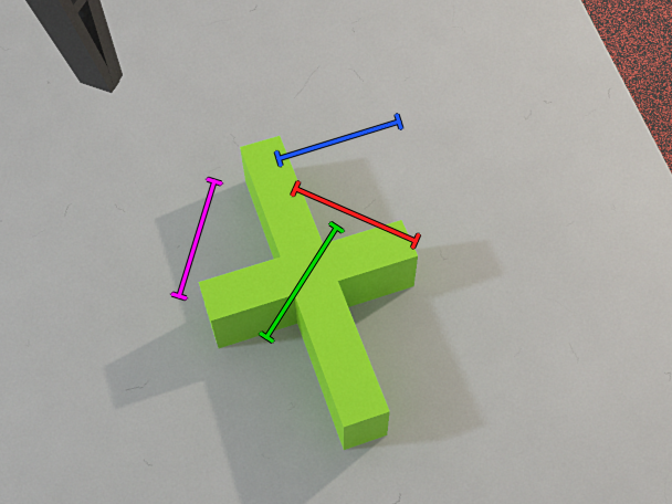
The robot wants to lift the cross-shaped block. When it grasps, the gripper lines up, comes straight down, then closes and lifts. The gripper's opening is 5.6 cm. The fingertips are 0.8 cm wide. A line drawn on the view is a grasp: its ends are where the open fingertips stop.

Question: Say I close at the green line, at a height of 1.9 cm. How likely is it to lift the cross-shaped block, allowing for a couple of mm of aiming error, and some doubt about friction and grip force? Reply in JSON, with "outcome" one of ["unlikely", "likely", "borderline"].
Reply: {"outcome": "likely"}
